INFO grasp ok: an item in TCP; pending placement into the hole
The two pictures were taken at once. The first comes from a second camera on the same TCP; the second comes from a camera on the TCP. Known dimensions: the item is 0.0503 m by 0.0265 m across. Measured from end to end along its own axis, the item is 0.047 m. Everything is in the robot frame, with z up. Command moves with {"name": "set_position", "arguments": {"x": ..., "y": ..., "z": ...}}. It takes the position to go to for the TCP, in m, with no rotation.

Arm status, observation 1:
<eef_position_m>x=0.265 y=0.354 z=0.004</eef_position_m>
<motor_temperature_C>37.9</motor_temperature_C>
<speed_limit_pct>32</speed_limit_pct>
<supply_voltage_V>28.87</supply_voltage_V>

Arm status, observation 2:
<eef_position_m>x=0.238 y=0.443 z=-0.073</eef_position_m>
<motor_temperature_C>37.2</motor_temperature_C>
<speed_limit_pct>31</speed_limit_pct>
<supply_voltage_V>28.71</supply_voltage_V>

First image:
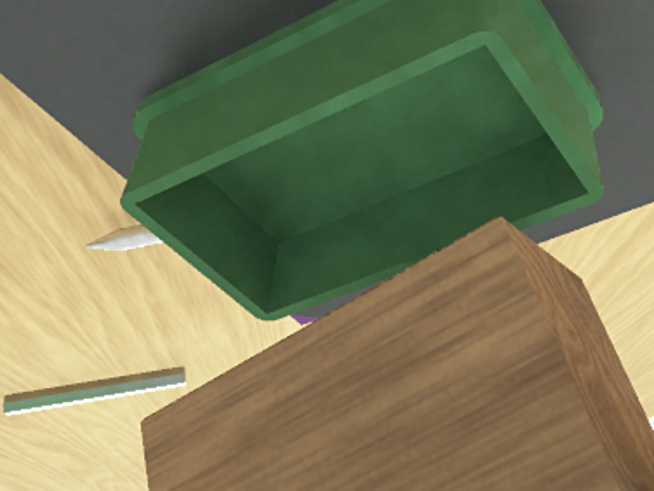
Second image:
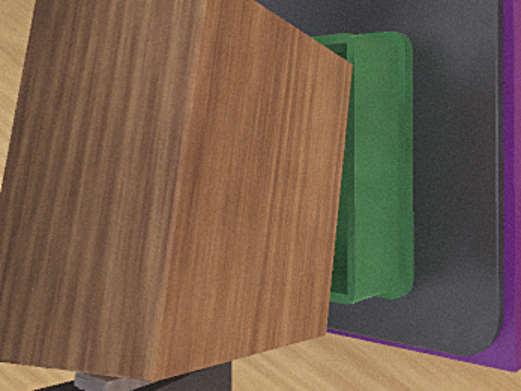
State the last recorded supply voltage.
28.71 V
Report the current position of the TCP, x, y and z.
x=0.238 y=0.443 z=-0.073
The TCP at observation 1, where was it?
x=0.265 y=0.354 z=0.004
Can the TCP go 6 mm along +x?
{"name": "set_position", "arguments": {"x": 0.244, "y": 0.443, "z": -0.073}}
